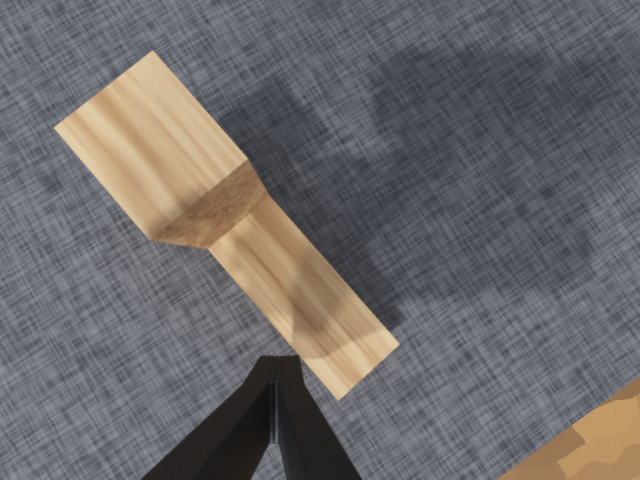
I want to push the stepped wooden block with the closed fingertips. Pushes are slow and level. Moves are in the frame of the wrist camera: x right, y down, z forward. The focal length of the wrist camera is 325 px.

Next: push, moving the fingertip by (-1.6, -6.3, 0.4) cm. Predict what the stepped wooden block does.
It slides along with almost no turn.

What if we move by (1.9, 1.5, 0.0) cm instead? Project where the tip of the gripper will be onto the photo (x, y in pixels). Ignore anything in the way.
(336, 428)

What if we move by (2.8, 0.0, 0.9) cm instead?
(362, 370)
